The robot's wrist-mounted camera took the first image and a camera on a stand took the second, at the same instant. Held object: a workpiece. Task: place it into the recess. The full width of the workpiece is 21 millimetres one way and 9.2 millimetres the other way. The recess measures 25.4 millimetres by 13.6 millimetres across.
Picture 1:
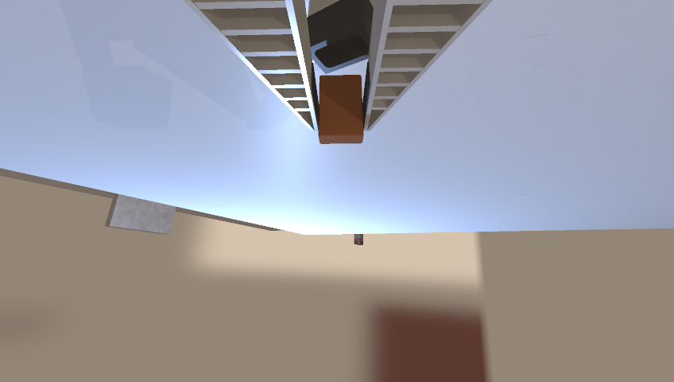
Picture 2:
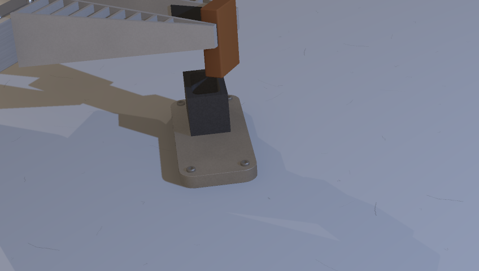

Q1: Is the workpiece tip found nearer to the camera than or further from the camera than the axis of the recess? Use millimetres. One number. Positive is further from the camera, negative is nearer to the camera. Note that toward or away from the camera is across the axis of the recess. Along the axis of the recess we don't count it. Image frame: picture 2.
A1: -4.9
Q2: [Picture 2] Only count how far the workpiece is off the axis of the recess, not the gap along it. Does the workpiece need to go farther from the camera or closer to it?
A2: Farther from the camera, by 4.9 mm.
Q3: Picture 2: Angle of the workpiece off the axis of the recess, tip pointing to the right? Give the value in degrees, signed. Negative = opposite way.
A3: -0.5
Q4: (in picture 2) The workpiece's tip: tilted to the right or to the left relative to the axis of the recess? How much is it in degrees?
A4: Left, 0.5°
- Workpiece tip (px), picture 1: (340, 80)
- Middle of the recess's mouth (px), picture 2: (204, 82)
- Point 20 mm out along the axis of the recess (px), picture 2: (201, 44)
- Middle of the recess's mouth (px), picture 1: (341, 52)
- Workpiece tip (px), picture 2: (222, 70)
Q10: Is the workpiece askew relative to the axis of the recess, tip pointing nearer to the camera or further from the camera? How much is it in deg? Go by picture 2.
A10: Nearer, 3.6°
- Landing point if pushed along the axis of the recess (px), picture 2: (224, 85)
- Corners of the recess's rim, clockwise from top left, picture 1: (312, 52), (358, 31), (371, 52), (327, 69)
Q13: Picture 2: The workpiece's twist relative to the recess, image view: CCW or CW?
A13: CW
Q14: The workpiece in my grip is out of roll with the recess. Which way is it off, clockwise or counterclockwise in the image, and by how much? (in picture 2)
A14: Clockwise, by 30.1°.
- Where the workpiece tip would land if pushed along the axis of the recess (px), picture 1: (341, 67)
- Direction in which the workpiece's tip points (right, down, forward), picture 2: [0.06, 0.91, 0.42]
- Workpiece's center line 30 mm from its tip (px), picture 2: (218, 10)
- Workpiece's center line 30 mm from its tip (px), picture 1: (340, 132)
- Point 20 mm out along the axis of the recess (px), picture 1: (339, 87)
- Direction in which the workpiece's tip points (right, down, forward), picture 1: [0.00, -0.95, 0.30]
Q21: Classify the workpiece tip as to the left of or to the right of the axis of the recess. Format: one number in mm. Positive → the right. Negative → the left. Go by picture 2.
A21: +9.3
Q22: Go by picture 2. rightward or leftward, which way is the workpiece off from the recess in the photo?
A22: rightward
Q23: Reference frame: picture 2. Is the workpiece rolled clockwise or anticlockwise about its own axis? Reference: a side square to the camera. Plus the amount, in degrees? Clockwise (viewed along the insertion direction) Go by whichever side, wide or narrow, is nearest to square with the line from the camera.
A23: Clockwise, 25.8°
